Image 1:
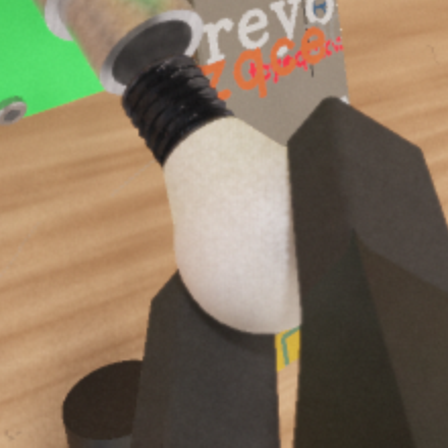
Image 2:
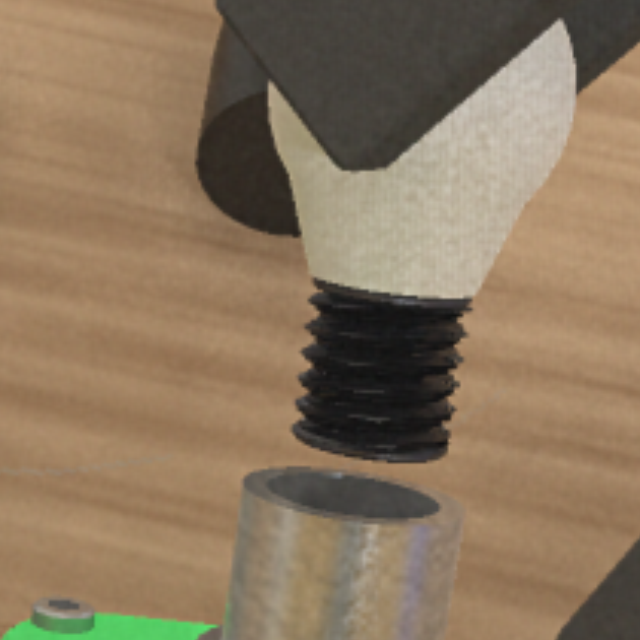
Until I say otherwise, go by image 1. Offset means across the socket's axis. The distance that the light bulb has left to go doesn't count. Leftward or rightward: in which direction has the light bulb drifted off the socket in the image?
Leftward
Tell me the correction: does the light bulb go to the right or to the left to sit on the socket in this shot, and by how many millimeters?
To the right, 1.8 millimeters
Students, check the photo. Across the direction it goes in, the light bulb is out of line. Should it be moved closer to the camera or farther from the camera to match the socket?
Closer
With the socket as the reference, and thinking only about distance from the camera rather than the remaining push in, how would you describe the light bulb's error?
Further from the camera than the target
